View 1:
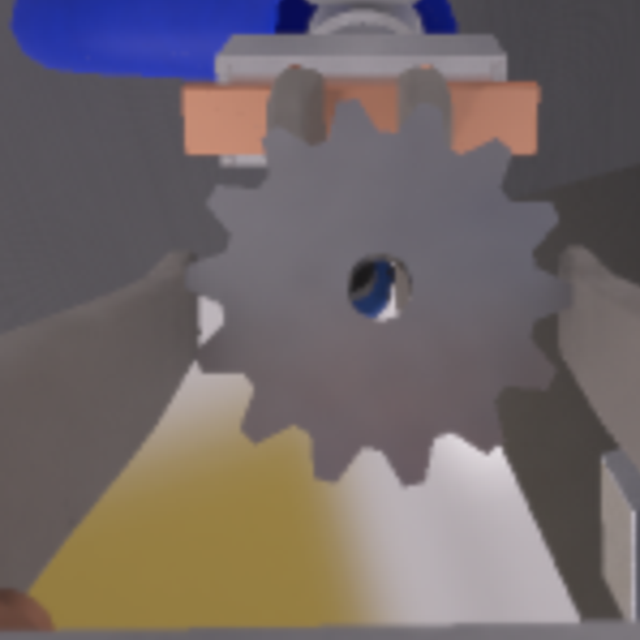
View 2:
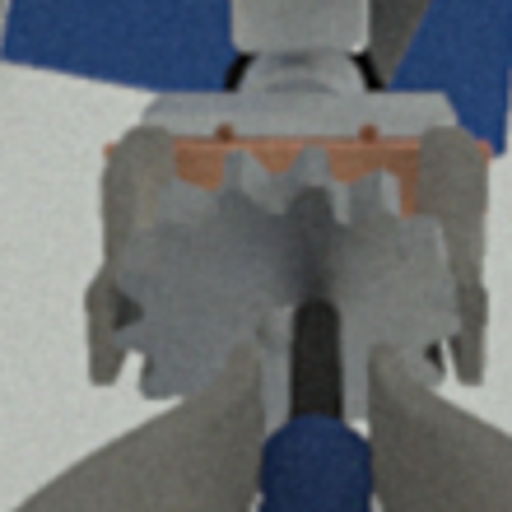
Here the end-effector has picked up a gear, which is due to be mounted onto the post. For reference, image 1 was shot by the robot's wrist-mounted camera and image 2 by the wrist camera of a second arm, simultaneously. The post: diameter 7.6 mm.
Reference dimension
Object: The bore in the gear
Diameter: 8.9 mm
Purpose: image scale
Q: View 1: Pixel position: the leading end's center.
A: (379, 290)

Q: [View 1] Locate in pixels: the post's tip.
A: (349, 266)

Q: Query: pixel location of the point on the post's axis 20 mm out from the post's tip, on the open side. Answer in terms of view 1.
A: (344, 254)

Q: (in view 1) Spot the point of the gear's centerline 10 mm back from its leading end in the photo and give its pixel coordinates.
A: (379, 286)

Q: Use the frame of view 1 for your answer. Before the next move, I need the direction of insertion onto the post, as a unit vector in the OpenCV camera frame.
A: [-0.02, 0.18, 0.98]

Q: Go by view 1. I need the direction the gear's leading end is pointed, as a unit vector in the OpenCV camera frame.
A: [-0.02, 0.18, 0.98]

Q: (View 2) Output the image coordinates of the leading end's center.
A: (286, 332)

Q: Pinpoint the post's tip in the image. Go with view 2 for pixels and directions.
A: (316, 319)

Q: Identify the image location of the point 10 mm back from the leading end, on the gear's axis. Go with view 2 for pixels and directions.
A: (287, 292)

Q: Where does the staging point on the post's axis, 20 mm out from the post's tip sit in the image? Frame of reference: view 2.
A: (316, 243)

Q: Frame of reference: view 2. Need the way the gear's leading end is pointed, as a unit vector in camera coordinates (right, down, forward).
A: [0.00, 0.57, -0.82]

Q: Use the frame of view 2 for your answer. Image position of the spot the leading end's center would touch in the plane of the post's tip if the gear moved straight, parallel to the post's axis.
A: (286, 338)

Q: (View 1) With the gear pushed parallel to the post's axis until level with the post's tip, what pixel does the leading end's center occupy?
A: (379, 290)

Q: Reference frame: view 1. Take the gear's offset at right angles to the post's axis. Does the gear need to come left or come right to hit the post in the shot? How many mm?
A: Left, 4.5 mm

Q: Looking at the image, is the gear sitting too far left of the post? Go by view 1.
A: No

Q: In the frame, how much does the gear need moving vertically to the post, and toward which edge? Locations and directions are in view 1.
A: 3.6 mm, toward the top edge

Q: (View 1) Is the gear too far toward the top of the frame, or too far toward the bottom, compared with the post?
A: Too far toward the bottom

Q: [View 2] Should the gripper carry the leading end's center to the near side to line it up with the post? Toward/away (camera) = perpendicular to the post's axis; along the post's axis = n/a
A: Yes

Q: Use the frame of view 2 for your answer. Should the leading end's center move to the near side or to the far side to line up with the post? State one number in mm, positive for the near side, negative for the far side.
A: 3.7
